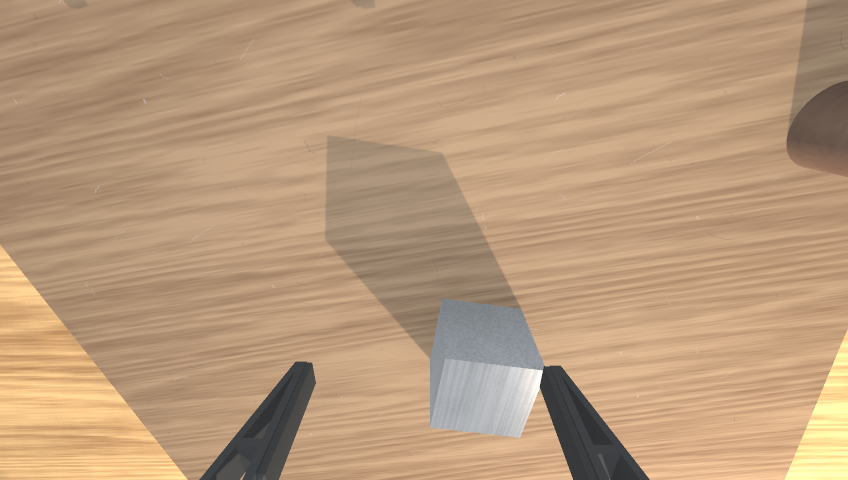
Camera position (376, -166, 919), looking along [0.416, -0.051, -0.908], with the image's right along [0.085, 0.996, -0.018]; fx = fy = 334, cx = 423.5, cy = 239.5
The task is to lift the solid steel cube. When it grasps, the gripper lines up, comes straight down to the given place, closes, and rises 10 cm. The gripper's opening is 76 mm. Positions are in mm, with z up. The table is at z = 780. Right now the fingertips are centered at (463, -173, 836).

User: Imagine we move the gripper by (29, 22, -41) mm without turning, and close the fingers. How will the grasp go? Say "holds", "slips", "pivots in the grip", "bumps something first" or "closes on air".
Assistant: holds

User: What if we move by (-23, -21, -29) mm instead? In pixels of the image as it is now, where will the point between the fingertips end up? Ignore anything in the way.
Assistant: (368, 275)

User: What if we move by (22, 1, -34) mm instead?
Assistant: (433, 351)
